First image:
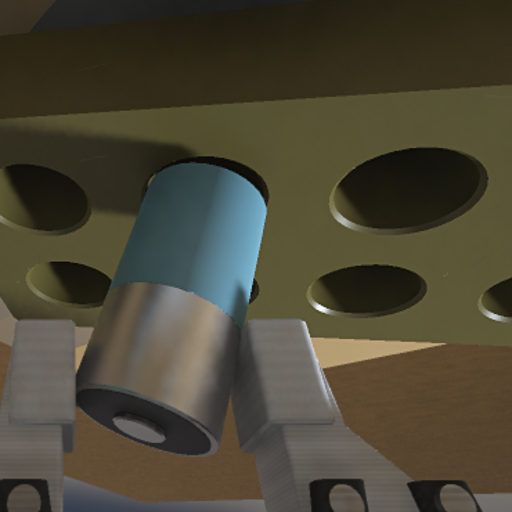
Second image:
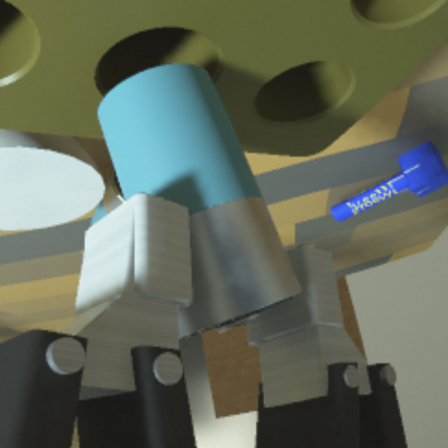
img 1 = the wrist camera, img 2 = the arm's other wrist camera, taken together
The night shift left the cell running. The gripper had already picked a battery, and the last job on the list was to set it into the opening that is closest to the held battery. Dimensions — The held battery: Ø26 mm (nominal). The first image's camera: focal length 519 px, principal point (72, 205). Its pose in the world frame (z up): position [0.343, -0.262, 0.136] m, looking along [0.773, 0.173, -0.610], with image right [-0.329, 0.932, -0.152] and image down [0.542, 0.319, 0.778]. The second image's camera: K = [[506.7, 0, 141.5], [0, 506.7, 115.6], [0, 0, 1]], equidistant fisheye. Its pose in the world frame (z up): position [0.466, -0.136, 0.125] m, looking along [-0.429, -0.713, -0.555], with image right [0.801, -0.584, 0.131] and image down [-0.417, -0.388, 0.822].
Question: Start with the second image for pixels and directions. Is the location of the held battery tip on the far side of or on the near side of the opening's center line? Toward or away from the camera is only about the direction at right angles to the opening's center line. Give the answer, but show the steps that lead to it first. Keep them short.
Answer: The second image: leading end at (154, 97), opening at (160, 72)
The first image: leading end at (204, 203), opening at (203, 199)
Let g be the gap along the axis, d the offset away from the second image's camera, and s the offset to the right in the second image
s ≈ -2.2 mm
In the second image it looks 5.1 mm out along the axis: 0.79 g + 0.62 d + 0.01 s = 5.1
In the first image it looks 0.9 mm out along the axis: 0.77 g - 0.54 d + 0.33 s = 0.9
Solving: g = 4.2 mm, d = 2.9 mm
Answer: Far side

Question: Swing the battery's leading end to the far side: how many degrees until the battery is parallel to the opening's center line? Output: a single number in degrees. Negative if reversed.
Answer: 8

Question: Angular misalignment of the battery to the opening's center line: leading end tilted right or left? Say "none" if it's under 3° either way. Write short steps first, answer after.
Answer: Leading end at (154, 97)
50 mm back along its center line: (238, 318)
If it were straight, that would be at (194, 327)
The difference has a component of 45.8 px right
At about 5.49 px/mm, that's 45.8 / 5.49 = 8.3 mm
Its tail end leans asin(8.3 / 50) = 10° that way, so its leading end points left
Answer: Left
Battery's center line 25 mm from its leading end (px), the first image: (177, 298)
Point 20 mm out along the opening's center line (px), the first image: (203, 273)
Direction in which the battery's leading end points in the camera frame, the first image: [0.36, -0.74, 0.57]
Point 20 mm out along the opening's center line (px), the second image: (175, 151)
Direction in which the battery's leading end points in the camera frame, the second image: [-0.31, -0.85, 0.44]
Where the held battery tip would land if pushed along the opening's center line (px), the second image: (151, 82)
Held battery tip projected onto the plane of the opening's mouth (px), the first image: (204, 189)
